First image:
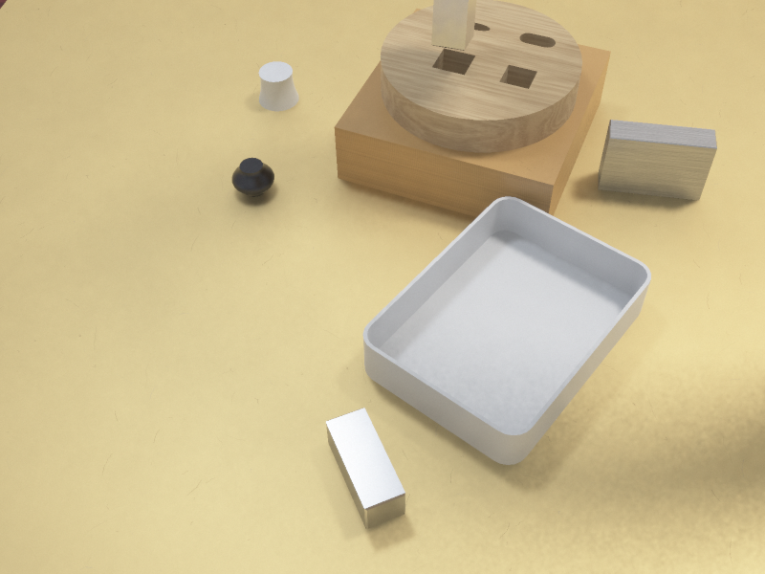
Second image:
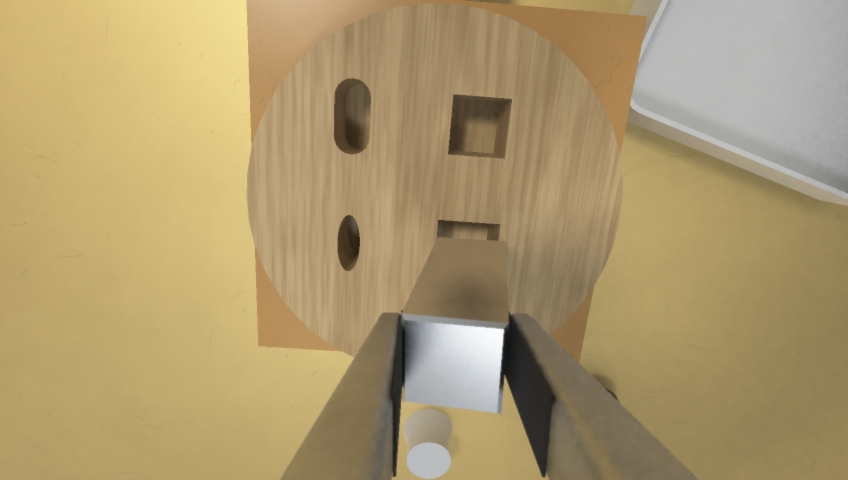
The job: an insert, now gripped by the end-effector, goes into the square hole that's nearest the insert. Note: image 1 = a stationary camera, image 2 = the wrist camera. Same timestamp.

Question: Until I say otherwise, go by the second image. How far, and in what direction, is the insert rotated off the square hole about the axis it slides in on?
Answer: 3.5 degrees counterclockwise
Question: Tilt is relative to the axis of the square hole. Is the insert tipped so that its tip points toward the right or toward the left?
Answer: Its tip points toward the right.
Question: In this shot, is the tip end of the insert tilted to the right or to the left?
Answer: It's tilted to the right.
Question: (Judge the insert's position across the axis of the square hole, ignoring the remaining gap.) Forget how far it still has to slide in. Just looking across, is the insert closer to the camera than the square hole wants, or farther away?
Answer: farther away
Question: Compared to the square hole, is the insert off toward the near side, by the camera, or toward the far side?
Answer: Toward the far side, 1.7 mm.
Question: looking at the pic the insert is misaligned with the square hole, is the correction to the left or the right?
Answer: to the right
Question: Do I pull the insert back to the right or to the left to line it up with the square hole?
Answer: right
